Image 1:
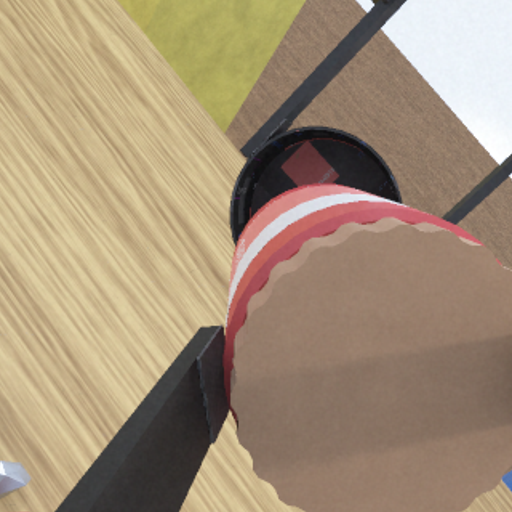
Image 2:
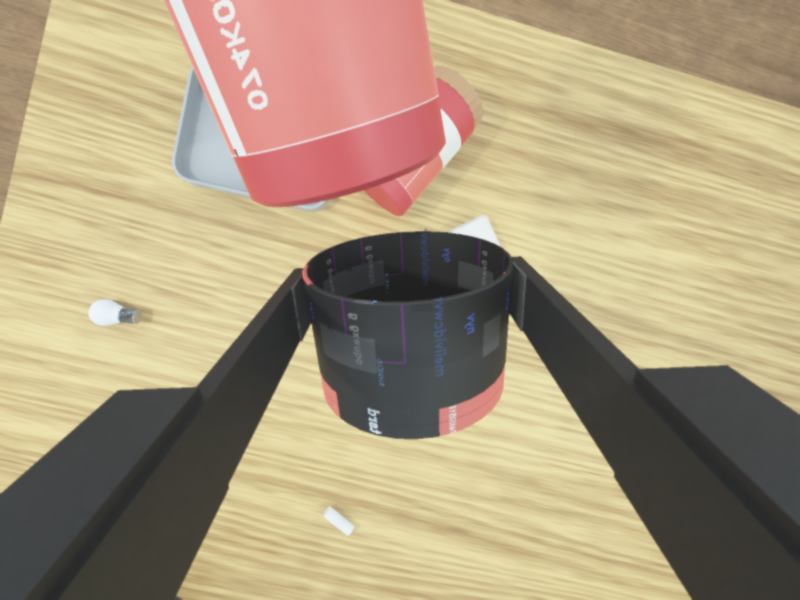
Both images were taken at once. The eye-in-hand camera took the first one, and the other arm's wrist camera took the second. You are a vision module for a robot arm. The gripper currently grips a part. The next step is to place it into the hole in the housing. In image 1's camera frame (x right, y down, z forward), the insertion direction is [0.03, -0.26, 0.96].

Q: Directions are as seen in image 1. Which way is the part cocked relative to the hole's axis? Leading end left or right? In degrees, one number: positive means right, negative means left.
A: -11
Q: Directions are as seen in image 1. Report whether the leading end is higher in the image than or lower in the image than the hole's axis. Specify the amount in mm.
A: 19.3 mm lower
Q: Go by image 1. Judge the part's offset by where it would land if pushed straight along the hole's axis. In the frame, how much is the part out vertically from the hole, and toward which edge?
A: 19.3 mm, toward the bottom edge
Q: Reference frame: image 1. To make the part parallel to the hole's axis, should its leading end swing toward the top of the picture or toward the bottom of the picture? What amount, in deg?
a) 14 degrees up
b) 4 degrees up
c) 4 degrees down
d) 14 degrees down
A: c
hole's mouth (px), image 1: (316, 219)
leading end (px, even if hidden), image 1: (323, 277)
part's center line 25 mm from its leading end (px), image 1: (332, 293)
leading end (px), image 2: (349, 171)
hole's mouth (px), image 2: (406, 258)
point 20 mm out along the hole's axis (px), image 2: (403, 197)
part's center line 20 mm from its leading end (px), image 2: (329, 105)
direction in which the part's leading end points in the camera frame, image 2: [0.25, 0.83, 0.49]
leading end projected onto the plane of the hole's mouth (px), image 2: (357, 252)
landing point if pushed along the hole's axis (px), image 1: (327, 269)
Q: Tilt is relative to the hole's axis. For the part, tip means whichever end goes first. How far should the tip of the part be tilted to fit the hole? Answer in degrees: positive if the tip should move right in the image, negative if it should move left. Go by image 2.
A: -11°
